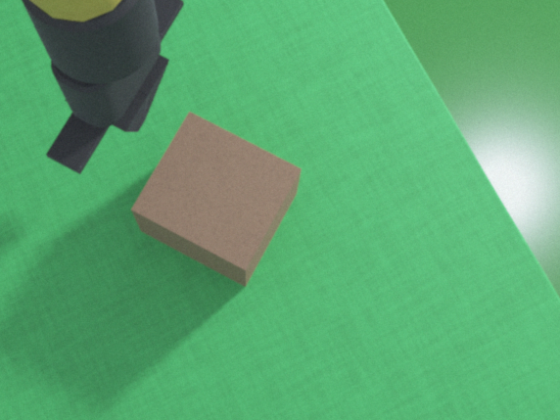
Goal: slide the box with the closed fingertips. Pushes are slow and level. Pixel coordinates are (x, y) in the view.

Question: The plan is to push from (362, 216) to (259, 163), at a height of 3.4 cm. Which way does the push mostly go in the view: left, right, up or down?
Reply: left

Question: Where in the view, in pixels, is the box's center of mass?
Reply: (218, 201)

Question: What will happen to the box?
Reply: It slides, and turns counterclockwise by about 25° (seen from above).
